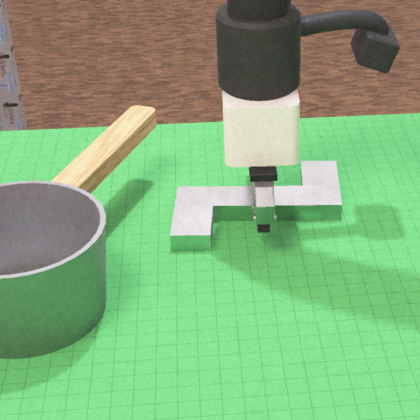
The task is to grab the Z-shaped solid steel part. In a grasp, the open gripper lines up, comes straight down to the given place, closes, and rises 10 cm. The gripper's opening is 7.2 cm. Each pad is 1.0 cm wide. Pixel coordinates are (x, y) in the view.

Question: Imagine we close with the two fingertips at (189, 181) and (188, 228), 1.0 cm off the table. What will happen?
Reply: A finger hits the Z-shaped solid steel part on the way in.
